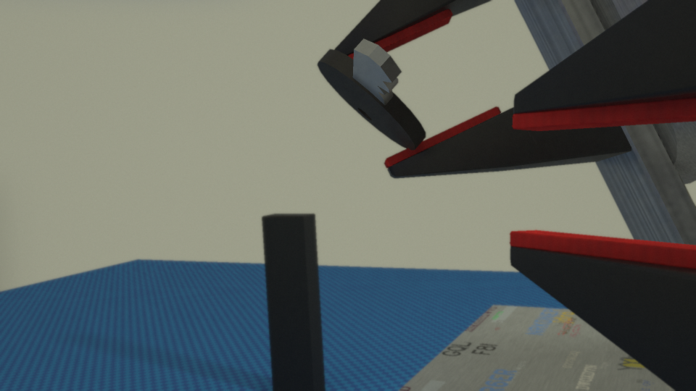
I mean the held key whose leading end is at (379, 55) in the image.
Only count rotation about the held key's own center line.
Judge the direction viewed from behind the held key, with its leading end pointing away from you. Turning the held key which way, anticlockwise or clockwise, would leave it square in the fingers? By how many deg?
anticlockwise, 23°
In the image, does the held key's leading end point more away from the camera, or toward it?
toward
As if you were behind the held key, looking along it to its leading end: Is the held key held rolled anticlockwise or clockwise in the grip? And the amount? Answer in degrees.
clockwise, 23°
